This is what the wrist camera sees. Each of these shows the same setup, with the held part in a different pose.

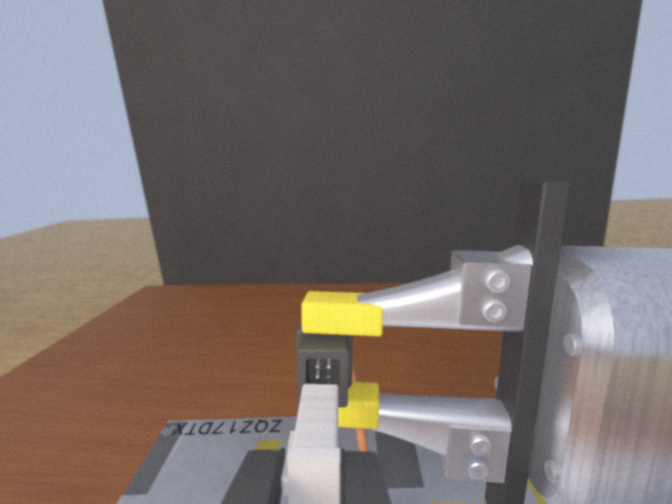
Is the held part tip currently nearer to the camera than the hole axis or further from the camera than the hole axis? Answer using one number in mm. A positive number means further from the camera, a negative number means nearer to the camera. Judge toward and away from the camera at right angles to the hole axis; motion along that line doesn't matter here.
0

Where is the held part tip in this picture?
(320, 406)

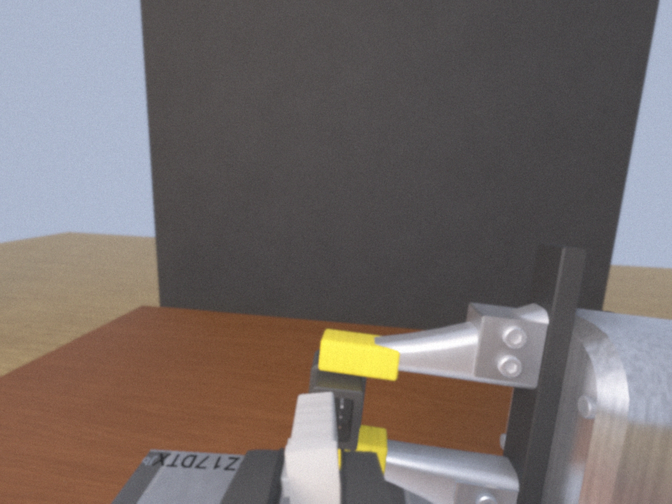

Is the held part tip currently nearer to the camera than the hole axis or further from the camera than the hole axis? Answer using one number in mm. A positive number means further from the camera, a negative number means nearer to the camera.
-7

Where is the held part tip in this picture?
(317, 416)

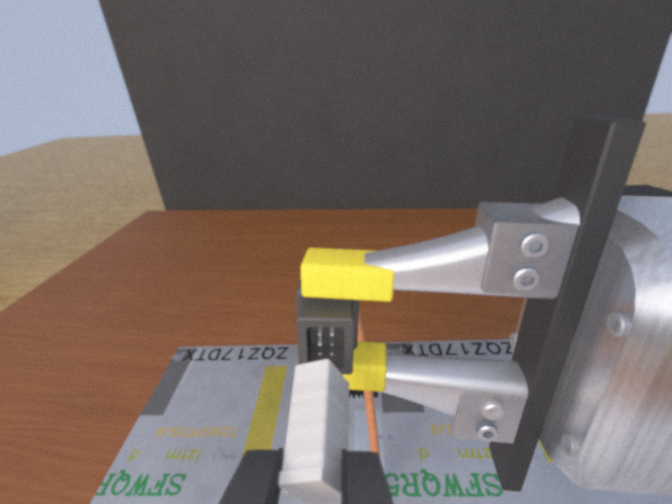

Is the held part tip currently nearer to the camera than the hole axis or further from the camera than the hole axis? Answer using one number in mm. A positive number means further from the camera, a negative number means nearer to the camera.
2

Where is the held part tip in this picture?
(323, 374)

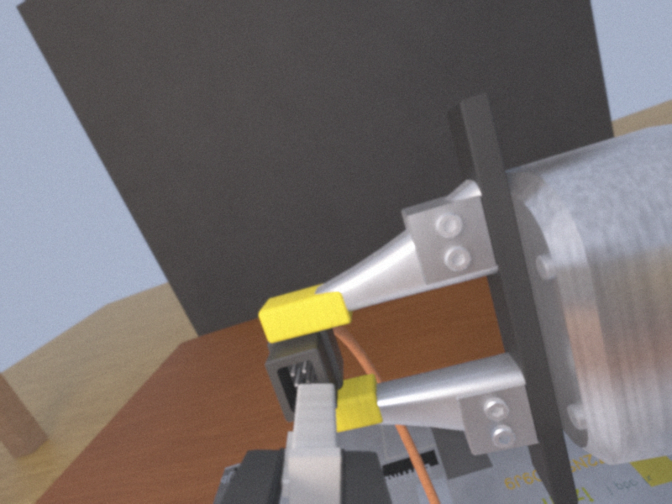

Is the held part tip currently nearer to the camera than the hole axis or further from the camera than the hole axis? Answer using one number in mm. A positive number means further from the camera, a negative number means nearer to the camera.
2

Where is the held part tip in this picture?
(316, 405)

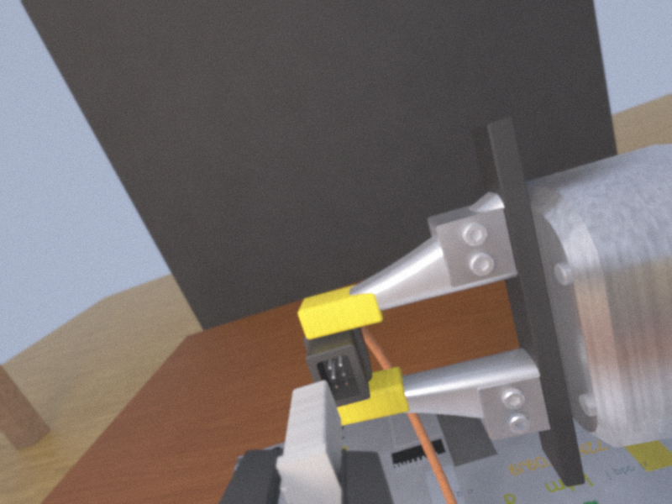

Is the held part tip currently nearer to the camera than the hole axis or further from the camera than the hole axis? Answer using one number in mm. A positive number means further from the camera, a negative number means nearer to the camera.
0

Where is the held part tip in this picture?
(317, 405)

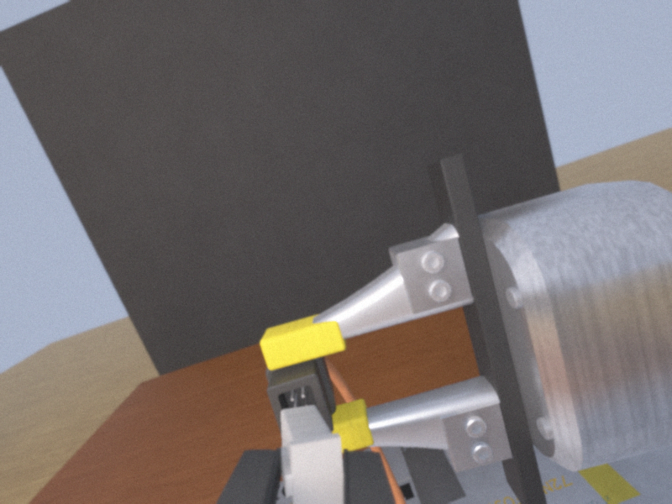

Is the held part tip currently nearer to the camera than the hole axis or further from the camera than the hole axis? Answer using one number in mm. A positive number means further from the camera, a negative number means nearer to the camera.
0

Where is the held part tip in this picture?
(299, 433)

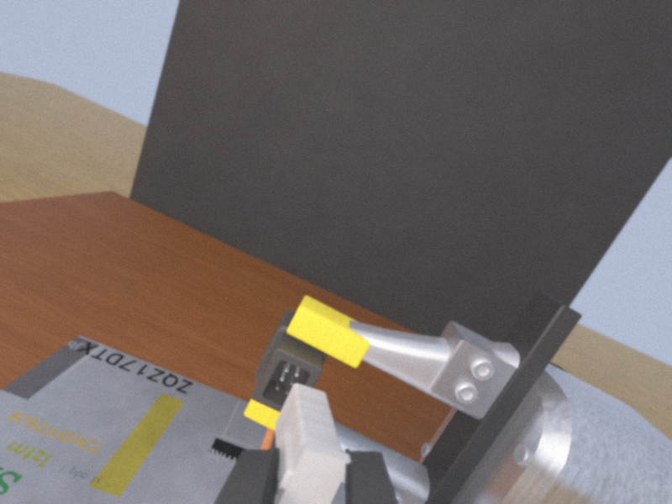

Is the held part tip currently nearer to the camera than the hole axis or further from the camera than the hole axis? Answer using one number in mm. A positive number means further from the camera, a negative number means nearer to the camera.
-2

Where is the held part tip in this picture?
(300, 408)

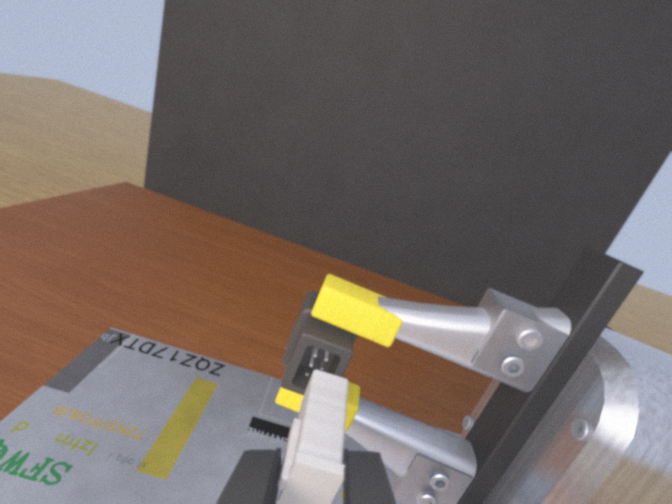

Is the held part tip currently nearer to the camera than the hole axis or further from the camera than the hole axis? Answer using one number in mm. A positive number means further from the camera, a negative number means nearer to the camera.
1

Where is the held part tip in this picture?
(324, 391)
